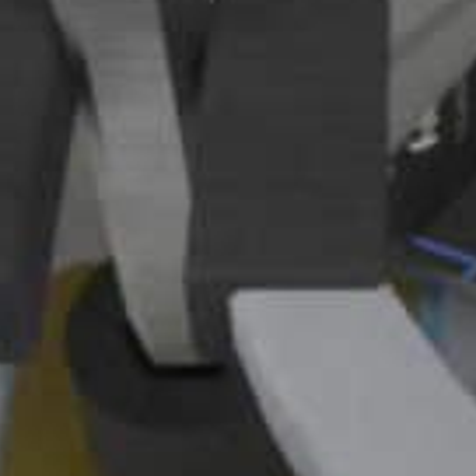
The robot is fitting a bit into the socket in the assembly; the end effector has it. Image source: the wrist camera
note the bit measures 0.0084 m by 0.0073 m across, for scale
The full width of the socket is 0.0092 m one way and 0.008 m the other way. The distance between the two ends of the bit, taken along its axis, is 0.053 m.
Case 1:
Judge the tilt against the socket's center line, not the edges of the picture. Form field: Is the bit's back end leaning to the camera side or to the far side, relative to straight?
The back end leans 5° to the camera side.
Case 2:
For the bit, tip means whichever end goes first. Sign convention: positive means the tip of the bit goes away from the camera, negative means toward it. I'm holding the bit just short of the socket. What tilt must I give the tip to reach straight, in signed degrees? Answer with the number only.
-5
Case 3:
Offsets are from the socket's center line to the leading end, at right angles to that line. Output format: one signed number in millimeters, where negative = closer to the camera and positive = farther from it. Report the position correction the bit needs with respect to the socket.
2.0
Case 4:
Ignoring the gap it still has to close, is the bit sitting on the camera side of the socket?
Yes
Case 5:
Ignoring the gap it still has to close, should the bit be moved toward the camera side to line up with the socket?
No
